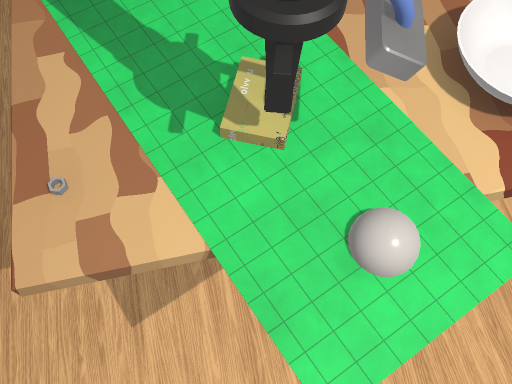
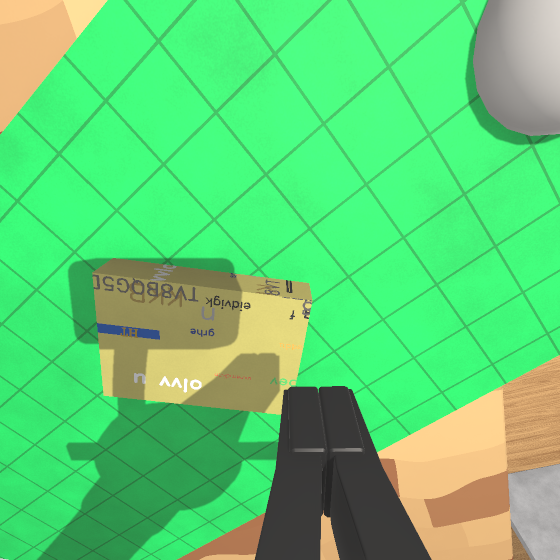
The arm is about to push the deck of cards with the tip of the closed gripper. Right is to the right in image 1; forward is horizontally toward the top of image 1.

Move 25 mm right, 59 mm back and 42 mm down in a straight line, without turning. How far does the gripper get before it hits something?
All the way
